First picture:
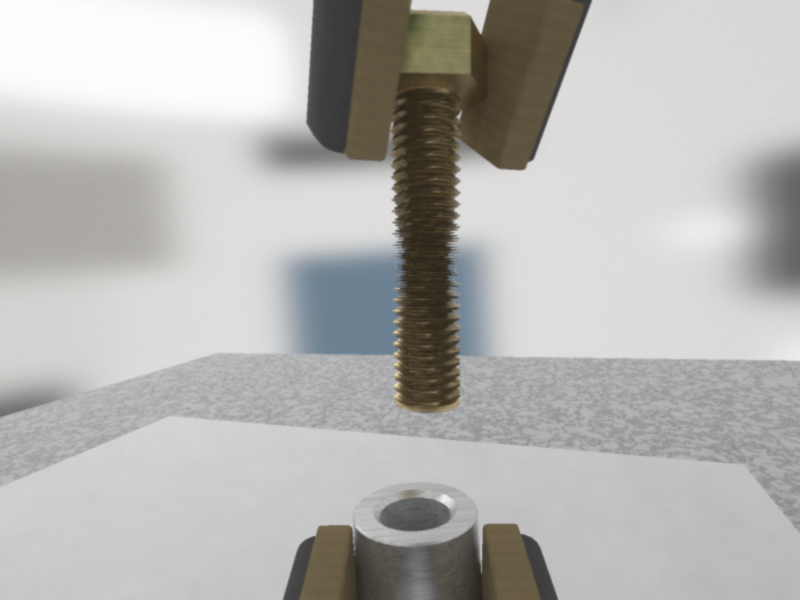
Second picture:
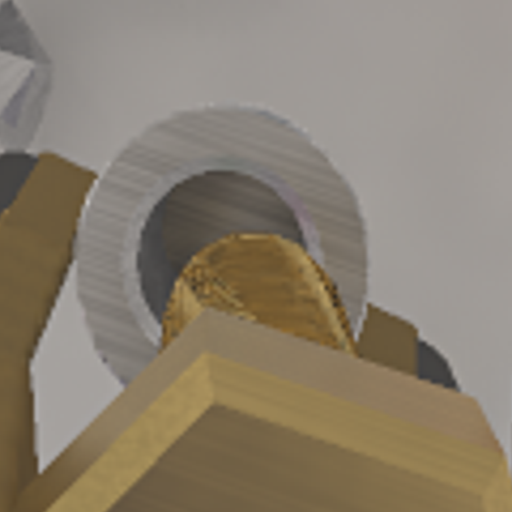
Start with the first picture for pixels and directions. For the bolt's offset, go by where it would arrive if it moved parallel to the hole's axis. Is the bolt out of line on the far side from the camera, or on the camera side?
On the camera side, 1.4 mm.
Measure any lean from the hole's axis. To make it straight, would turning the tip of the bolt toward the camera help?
Yes
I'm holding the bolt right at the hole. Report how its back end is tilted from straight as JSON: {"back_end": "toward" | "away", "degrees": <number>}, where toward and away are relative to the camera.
{"back_end": "toward", "degrees": 4}
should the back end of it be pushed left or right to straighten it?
left
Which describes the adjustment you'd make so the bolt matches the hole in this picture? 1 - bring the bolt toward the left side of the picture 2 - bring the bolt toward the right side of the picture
1
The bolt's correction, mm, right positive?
-4.4 mm
